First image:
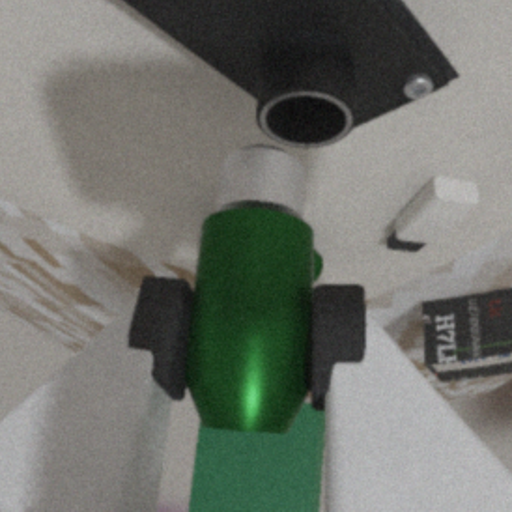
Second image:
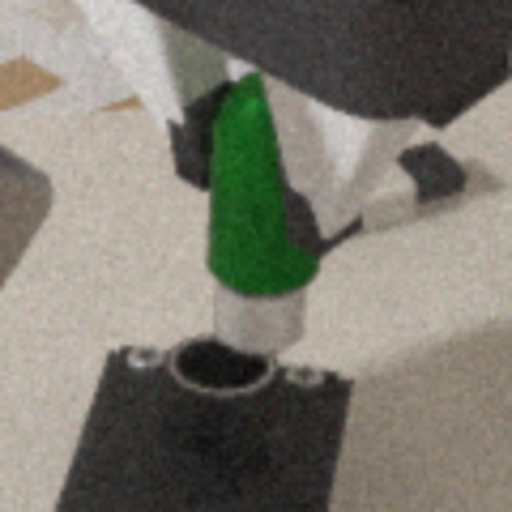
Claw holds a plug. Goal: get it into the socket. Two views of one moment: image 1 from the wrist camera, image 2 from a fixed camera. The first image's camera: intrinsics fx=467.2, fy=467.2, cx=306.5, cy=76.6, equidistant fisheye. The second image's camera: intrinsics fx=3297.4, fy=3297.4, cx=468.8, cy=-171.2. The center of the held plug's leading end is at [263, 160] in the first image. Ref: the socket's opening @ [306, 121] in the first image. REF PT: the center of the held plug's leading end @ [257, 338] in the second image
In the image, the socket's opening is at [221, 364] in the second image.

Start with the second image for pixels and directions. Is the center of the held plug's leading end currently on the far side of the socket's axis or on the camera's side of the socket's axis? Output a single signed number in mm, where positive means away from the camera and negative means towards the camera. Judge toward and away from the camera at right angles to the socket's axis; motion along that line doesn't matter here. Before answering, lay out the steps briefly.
The second image: leading end at [257, 338], socket at [221, 364]
The first image: leading end at [263, 160], socket at [306, 121]
Let g be the gap along the axis, d the offset away from the second image's camera, and s the offset to the right in the second image
s ≈ 5.5 mm
In the second image it looks 4.3 mm out along the axis: 0.84 g + 0.55 d = 4.3
In the first image it looks -7.4 mm across the axis (right is positive): 0.73 d - 0.69 s = -7.4
Solving: g = 8.4 mm, d = -4.9 mm
Answer: -4.9
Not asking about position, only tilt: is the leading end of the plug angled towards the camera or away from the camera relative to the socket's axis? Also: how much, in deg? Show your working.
Leading end at [257, 338]
30 mm back along its center line: [269, 175]
If it were straight, that would be at [269, 175]
The difference has a component of 0.0 px towards the camera
At about 3.2 px/mm, that's 0.0 / 3.2 = 0.0 mm
Its back end leans asin(0.0 / 30) = 0° that way
Answer: 0°
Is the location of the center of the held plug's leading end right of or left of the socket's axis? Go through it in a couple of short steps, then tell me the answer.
Leading end at [257, 338], socket at [221, 364]
Gap along the axis ≈ 8.5 mm
Pushed straight in, it lands at [254, 383]
Its miss has a component of 34.1 px right
Scale that way ≈ 6.19 px/mm
Offset = 34.1 / 6.19 = 5.5 mm
Answer: right
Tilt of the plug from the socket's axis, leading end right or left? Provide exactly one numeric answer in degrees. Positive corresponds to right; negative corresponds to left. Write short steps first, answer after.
Leading end at [257, 338]
30 mm back along its center line: [269, 175]
If it were straight, that would be at [269, 175]
The difference has a component of 0.0 px left
At about 6.4 px/mm, that's 0.0 / 6.4 = 0.0 mm
Its back end leans asin(0.0 / 30) = 0° that way
Answer: 0
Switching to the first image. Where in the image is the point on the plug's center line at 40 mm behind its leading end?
[247, 391]
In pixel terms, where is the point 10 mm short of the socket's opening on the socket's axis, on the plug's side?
[305, 167]
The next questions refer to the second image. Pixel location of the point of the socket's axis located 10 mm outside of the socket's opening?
[225, 311]
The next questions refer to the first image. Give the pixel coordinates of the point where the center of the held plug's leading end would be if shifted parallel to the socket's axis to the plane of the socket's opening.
[266, 122]
